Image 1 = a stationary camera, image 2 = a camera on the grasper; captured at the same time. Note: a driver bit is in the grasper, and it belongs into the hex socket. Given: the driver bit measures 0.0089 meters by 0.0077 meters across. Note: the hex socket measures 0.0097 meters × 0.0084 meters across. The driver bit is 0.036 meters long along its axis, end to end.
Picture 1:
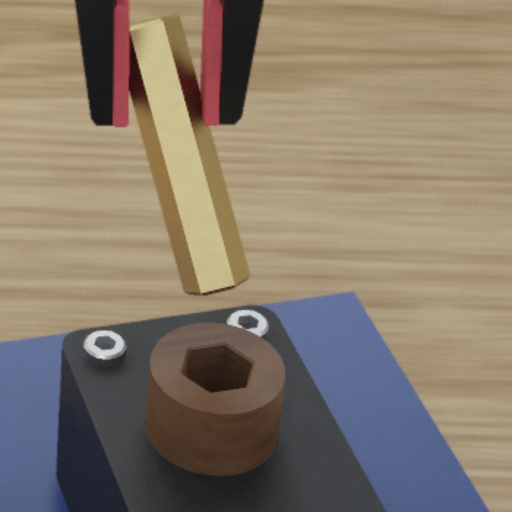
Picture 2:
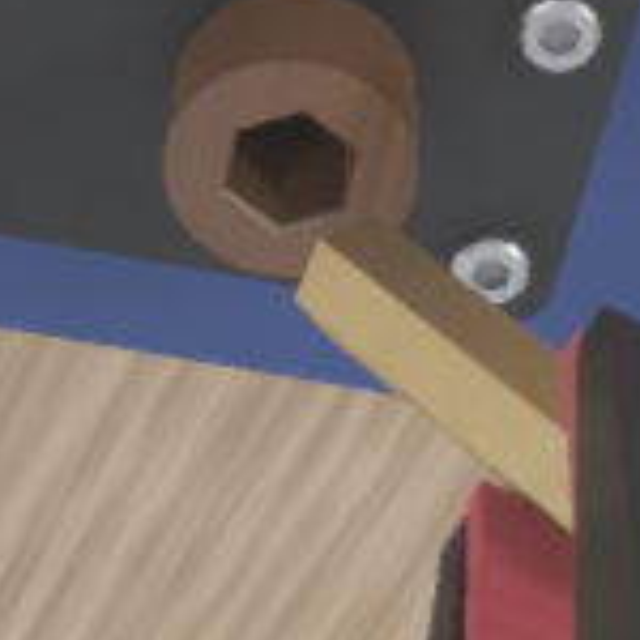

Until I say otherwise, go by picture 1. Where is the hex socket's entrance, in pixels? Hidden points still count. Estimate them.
[217, 367]
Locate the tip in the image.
[218, 287]
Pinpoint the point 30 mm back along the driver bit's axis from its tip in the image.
[157, 66]
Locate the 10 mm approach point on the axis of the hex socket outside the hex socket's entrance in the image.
[223, 308]
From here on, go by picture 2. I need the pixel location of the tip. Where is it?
[347, 271]
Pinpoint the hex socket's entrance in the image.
[291, 172]
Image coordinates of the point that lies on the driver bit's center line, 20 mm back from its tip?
[528, 416]
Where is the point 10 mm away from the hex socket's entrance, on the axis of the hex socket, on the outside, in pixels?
[285, 252]
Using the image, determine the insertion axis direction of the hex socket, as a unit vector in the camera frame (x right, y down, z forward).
[-0.03, -0.54, 0.84]
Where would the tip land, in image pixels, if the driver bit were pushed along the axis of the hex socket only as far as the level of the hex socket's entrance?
[349, 193]
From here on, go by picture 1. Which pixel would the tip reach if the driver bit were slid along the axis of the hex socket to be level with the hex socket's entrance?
[212, 344]
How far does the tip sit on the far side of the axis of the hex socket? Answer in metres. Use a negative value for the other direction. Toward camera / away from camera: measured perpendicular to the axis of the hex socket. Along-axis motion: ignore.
+0.004
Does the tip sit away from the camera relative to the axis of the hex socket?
Yes
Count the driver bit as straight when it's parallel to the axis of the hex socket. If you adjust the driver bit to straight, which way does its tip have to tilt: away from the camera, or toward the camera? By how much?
Away from the camera, 28.0 degrees
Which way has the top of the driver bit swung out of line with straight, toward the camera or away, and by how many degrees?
Away from the camera, 28.0°
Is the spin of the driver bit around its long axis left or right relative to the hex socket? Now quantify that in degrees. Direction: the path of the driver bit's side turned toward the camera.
Left, 14.9°
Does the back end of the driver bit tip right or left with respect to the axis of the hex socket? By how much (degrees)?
Left, 20.7°
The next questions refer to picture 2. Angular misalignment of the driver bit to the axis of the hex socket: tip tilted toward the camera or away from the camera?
Away
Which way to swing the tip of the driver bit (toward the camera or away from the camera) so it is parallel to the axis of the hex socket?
Toward
